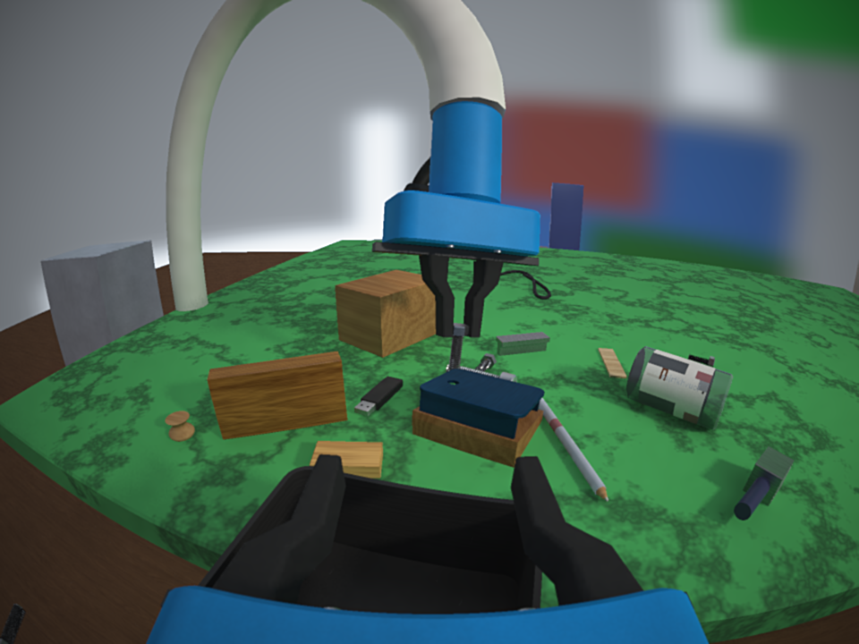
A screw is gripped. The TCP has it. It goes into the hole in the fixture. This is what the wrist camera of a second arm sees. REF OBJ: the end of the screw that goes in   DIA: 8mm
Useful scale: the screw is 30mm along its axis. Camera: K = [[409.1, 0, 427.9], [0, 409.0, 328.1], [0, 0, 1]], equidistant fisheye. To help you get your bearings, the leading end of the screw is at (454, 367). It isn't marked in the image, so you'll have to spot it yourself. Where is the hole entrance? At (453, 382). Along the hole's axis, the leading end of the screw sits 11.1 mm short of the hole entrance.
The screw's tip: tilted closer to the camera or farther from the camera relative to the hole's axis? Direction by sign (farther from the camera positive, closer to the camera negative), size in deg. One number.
0

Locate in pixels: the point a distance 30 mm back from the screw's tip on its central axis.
(459, 324)

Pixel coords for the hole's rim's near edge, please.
(453, 384)

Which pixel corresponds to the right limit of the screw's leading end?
(459, 367)

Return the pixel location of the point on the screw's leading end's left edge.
(448, 366)

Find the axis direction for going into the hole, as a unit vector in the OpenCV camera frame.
[-0.09, 0.97, 0.21]

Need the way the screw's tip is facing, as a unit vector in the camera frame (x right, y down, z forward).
[-0.09, 0.97, 0.21]

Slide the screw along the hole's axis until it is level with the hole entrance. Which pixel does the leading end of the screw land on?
(452, 382)

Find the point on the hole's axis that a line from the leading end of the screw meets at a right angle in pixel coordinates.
(455, 367)

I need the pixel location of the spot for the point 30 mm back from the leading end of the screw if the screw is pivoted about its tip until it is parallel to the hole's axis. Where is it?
(459, 324)
